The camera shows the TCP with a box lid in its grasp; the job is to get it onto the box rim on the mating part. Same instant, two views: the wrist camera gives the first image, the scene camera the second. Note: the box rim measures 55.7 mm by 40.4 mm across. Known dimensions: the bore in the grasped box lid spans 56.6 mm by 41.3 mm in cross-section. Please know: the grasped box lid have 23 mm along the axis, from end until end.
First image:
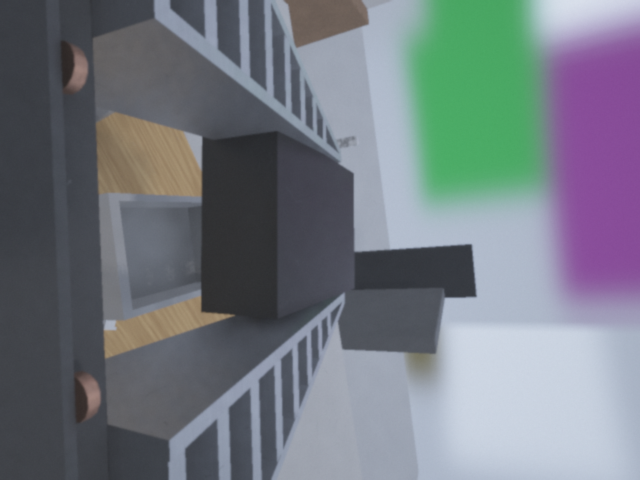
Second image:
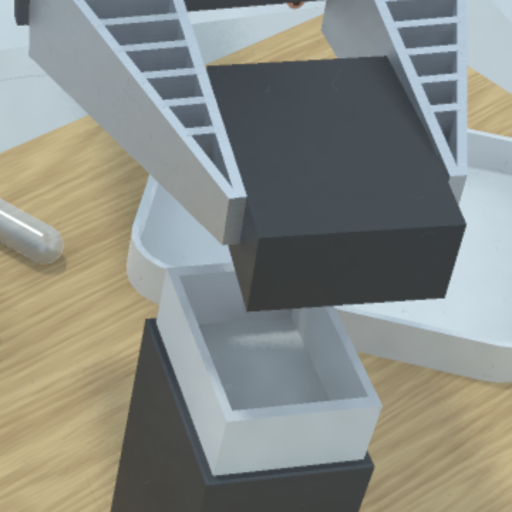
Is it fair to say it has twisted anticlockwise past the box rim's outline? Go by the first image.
No

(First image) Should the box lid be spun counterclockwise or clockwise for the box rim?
Counterclockwise

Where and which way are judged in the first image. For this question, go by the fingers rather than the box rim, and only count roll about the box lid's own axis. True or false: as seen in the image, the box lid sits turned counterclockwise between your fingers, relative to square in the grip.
False

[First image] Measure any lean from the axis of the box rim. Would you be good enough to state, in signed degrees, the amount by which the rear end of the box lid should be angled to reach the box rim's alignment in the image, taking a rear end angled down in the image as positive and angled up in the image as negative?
-4°

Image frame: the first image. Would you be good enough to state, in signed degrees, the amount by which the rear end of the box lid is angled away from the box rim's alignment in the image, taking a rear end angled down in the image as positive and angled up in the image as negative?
+4°

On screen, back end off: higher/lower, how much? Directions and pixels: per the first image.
Lower, 4°

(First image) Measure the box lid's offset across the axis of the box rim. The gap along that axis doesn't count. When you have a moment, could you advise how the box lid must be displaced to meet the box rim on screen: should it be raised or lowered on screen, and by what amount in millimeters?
Lowered, 4.1 mm

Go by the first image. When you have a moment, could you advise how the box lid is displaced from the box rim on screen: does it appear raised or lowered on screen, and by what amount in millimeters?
Raised, 4.1 mm

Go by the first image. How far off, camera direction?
1.4 mm too close to the camera.
